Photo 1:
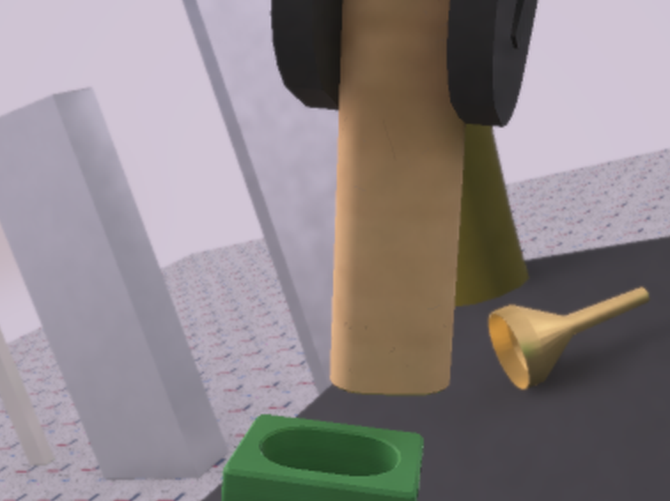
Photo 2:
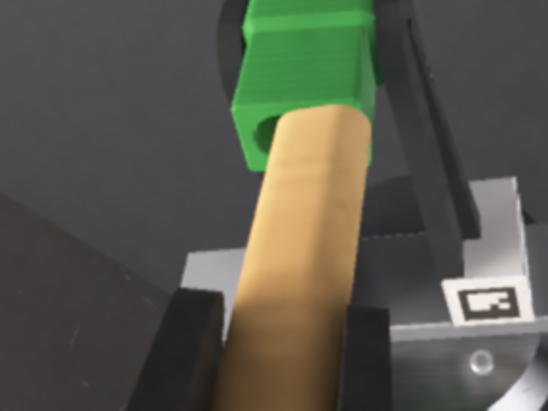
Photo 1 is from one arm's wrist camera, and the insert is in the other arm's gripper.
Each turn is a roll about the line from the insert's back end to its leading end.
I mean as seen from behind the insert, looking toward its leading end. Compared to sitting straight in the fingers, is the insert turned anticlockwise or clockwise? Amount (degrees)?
22.2 degrees anticlockwise
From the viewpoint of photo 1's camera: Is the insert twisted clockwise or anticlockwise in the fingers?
anticlockwise
